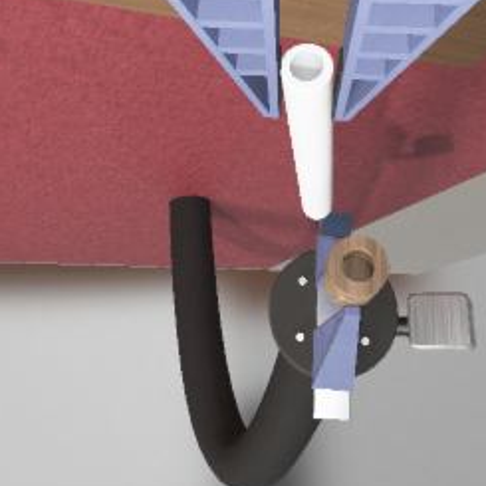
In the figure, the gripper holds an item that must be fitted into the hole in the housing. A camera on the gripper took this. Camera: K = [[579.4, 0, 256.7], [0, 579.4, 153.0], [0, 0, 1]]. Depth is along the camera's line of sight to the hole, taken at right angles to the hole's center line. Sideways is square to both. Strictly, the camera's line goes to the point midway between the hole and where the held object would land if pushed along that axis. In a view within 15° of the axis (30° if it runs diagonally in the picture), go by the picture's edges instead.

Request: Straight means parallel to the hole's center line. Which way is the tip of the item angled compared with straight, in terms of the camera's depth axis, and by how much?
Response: Away from the camera, 3°
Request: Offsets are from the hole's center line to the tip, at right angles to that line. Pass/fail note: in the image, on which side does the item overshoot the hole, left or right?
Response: Left
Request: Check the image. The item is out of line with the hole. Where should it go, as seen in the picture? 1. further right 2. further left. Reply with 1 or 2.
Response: 1
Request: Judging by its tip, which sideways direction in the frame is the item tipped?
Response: Right
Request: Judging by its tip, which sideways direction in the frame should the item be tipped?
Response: Left
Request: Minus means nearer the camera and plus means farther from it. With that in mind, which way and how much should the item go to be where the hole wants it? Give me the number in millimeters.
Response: -18.1 mm
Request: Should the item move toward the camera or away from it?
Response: toward
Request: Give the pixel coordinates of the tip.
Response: (317, 204)
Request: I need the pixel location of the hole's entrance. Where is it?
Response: (358, 265)
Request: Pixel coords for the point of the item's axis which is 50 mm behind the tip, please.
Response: (314, 165)
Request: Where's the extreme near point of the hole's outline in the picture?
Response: (354, 279)
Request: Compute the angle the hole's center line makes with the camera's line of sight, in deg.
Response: 14°
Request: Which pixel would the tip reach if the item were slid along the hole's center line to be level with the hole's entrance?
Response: (316, 205)
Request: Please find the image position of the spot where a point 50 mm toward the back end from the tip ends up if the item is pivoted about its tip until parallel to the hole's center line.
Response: (324, 160)
